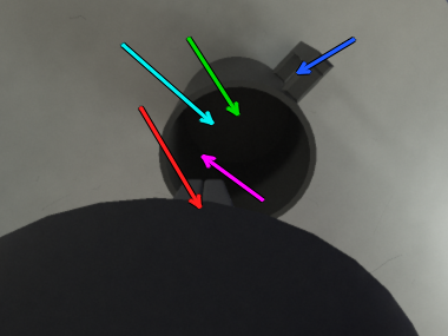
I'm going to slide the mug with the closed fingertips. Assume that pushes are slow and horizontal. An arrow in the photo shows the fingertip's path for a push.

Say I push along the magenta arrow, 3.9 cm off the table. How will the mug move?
It slides, and turns clockwise by about 35° (seen from above).
